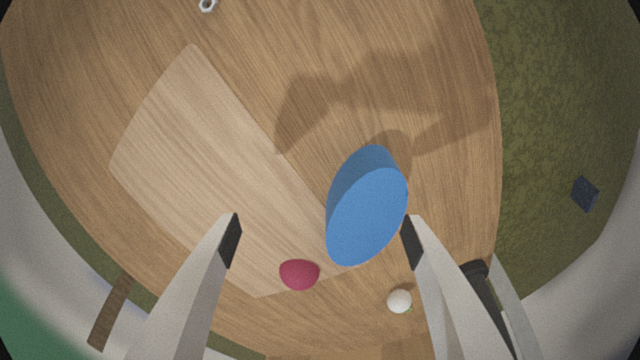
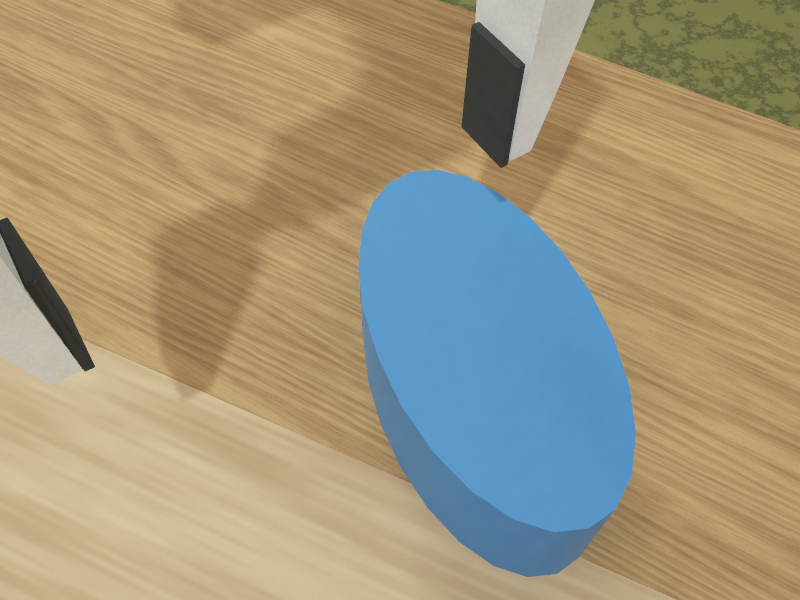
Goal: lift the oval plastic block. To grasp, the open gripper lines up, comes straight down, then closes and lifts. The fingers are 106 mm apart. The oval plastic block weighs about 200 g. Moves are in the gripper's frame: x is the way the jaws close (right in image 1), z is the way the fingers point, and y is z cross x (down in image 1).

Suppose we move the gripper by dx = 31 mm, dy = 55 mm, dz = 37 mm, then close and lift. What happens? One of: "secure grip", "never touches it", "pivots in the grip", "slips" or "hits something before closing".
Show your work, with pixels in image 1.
Open fingertips: (297, 239) and (408, 237)
Their height above the table: 33 mm
Way in: clear.
The fingers overlap it by 8 mm from their tips.
Width at the pads: 58 mm
Once gripped, the pads press on it about 10° from head-on.
Weight: about 200 g
Center of mass: (361, 211), 24 mm horizontally from the middle of where it's gripped
The pads can hold that.
Answer: secure grip

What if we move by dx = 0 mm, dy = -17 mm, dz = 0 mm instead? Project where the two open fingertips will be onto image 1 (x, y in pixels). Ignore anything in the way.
(234, 202) and (407, 203)

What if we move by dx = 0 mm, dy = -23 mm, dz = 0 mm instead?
(232, 194) and (410, 195)

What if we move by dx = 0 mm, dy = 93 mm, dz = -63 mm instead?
(253, 354) and (385, 355)
